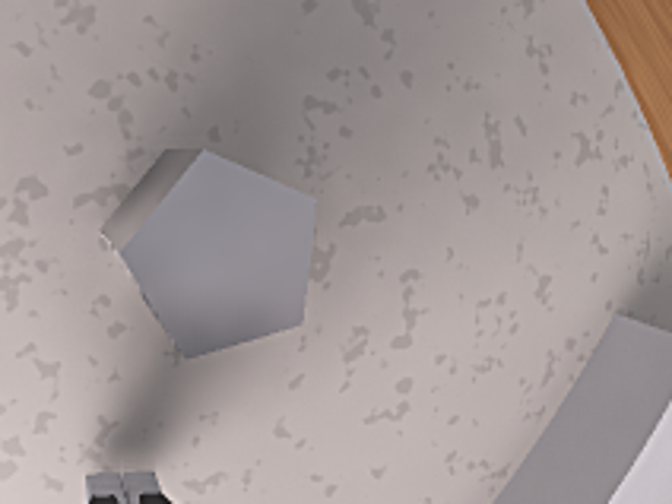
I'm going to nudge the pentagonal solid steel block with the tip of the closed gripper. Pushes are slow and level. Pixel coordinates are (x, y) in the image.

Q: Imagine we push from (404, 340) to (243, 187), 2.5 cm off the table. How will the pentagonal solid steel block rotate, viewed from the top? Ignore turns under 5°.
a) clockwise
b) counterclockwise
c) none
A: b
